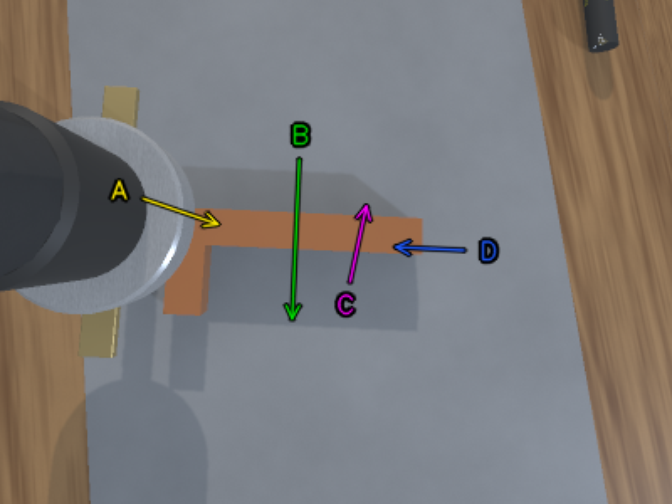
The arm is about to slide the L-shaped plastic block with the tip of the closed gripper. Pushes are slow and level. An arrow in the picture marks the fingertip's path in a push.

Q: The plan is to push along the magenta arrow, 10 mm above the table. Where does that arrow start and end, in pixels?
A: From (350, 282) to (366, 206)

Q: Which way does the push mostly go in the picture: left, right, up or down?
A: up

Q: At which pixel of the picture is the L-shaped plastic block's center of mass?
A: (273, 241)

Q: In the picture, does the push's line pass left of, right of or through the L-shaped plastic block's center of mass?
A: Right of it

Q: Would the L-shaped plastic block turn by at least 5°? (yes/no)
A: yes
